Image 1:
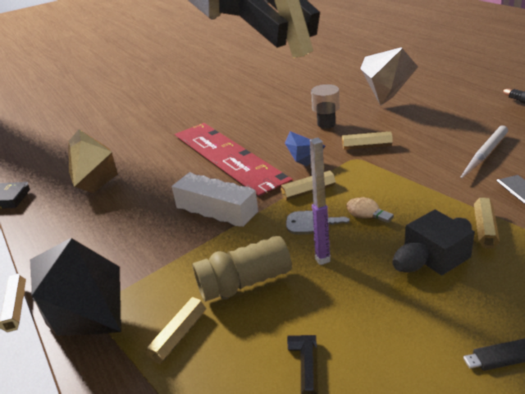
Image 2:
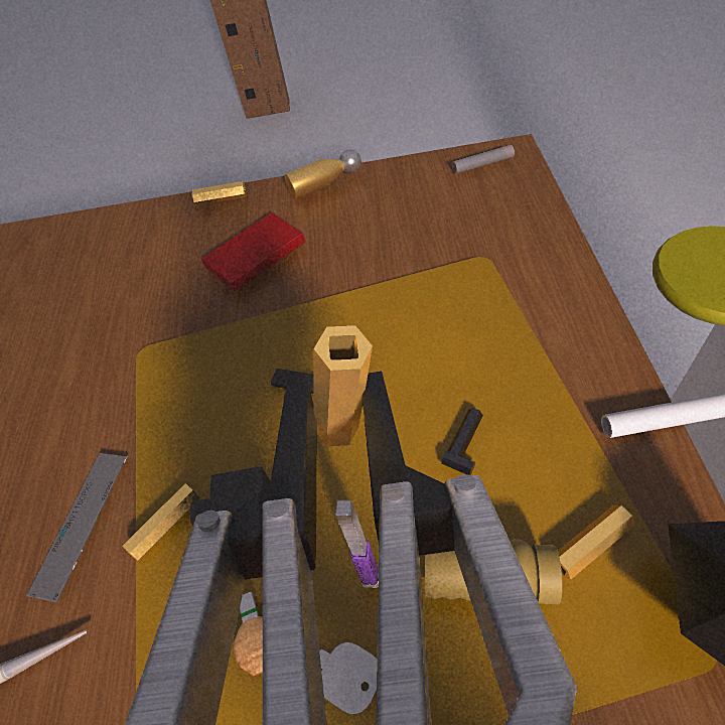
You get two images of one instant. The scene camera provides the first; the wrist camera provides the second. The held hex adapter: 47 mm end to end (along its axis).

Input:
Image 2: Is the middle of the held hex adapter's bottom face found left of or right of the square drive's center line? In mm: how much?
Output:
Right, 6.7 mm
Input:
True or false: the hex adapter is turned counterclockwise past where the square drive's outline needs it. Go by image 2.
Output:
True
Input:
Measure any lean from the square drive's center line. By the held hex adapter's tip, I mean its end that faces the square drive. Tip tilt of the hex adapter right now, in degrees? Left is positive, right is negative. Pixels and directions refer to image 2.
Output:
+9°
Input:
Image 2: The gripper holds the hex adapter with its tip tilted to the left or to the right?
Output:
The tip is tilted to the left.
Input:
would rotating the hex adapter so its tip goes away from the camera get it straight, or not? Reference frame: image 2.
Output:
no
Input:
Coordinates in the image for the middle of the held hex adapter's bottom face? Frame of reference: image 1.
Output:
(302, 52)
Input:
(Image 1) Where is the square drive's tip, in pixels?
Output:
(316, 140)
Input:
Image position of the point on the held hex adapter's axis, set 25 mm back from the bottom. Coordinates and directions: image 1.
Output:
(289, 9)
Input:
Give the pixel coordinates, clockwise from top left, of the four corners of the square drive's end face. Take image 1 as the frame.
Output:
(310, 139), (318, 137), (321, 140), (314, 142)
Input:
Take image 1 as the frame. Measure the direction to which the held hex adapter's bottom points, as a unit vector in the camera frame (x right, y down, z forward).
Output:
[0.32, 0.79, 0.52]
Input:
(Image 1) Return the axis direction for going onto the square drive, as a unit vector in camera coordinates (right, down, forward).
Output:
[0.10, 0.83, 0.55]
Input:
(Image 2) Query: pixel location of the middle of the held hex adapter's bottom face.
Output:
(336, 427)
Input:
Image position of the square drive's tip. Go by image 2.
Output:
(343, 507)
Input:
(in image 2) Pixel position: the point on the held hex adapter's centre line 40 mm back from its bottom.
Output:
(342, 362)
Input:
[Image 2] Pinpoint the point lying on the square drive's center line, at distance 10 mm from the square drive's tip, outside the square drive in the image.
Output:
(339, 497)
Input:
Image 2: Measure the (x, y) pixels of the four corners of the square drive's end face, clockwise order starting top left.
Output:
(337, 500), (350, 500), (349, 513), (336, 513)
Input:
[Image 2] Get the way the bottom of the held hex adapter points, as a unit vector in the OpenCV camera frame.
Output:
[-0.08, 0.51, 0.86]
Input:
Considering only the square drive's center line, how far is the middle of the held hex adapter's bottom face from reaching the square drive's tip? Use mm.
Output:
58.9 mm
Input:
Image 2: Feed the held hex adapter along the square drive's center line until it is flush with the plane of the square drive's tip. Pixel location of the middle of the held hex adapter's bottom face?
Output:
(359, 502)
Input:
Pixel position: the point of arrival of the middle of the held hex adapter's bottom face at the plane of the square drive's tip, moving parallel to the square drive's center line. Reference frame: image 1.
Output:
(308, 144)
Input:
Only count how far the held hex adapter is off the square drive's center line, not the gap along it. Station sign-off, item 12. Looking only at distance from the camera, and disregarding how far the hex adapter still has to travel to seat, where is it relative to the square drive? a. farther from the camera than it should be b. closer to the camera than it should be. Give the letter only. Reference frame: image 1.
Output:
b
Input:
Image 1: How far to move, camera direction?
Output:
4.6 mm away from the camera.
